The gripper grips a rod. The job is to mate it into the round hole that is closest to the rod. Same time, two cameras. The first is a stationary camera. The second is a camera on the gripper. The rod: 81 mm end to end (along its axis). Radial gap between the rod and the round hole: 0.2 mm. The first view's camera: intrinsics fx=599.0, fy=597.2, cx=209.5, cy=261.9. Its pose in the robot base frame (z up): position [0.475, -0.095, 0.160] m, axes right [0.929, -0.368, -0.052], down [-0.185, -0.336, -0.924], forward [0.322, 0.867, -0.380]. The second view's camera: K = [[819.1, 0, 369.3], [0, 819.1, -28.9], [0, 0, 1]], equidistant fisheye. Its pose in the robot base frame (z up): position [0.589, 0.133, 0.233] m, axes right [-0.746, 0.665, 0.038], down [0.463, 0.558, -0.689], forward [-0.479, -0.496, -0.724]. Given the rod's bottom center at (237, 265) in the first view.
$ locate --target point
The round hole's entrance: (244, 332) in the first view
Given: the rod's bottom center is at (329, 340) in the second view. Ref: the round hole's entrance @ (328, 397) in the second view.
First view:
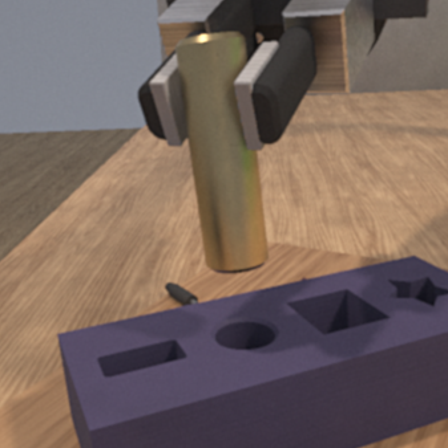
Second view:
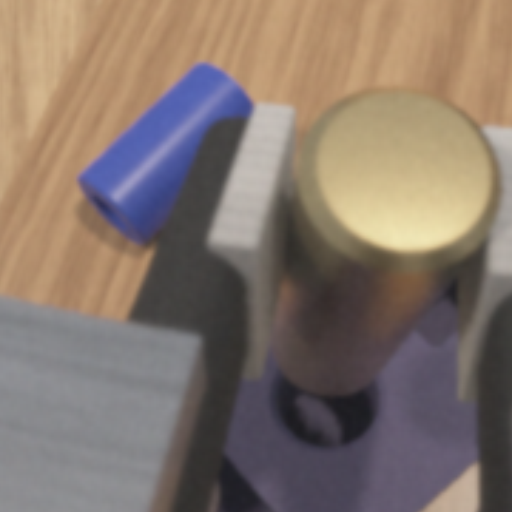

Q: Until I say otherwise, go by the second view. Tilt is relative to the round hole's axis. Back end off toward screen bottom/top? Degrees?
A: Toward screen bottom, 4°
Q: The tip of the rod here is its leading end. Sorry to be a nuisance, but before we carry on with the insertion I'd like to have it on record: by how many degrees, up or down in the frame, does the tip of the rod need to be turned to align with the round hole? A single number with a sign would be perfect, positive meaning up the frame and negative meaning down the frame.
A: -4°
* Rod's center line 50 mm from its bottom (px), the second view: (365, 259)
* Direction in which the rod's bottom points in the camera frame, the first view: [0.13, 0.95, 0.28]
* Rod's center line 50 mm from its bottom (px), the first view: (220, 129)
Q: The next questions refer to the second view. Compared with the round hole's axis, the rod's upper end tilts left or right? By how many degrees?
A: Right, 6°
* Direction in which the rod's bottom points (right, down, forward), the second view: [-0.15, 0.63, 0.76]
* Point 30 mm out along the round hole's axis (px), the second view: (326, 362)
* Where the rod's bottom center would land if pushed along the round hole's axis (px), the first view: (240, 337)
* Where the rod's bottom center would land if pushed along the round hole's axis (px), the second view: (330, 379)
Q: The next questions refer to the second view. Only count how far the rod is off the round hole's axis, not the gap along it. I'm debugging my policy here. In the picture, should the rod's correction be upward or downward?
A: Downward
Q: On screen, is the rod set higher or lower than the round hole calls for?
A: higher
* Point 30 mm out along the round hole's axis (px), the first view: (242, 263)
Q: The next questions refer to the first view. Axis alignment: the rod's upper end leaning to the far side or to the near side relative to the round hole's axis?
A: Far side
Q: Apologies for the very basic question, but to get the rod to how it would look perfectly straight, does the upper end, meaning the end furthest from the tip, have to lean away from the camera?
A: No
